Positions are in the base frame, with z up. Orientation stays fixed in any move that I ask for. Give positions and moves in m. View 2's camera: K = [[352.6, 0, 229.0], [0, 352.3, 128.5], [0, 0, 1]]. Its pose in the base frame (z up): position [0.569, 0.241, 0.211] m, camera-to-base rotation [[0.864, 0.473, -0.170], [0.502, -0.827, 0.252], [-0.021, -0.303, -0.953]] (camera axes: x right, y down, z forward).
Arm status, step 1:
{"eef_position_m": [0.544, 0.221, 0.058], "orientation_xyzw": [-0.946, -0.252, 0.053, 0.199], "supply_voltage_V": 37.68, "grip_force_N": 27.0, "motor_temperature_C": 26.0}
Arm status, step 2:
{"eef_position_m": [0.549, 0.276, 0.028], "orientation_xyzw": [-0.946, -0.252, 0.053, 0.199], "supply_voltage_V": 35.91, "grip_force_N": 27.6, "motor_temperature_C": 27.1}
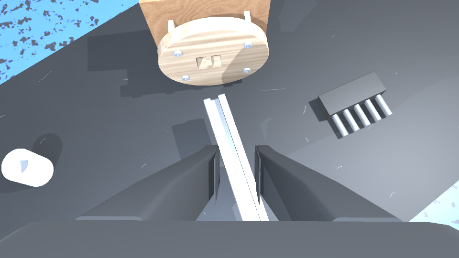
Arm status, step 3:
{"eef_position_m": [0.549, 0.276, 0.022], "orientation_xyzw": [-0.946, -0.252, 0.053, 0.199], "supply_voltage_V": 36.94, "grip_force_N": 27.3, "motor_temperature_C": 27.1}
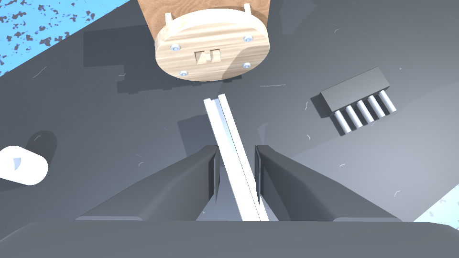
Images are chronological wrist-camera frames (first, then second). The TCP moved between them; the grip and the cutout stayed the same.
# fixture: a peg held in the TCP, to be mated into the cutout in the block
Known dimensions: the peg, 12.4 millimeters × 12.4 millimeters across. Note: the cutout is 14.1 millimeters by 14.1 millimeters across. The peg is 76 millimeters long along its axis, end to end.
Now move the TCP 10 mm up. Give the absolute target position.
[0.549, 0.276, 0.032]
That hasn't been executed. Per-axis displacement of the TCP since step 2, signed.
[0.000, 0.000, -0.006]
